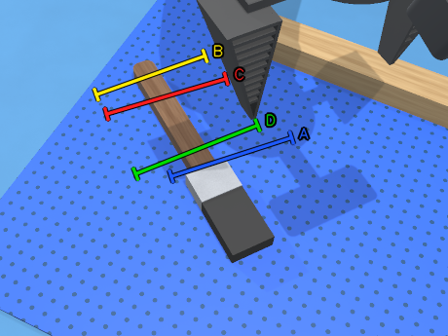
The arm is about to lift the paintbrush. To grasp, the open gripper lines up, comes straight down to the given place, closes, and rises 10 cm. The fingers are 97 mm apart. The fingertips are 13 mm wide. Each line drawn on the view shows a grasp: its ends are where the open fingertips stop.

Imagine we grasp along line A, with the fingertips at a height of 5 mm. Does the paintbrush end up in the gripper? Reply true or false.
true
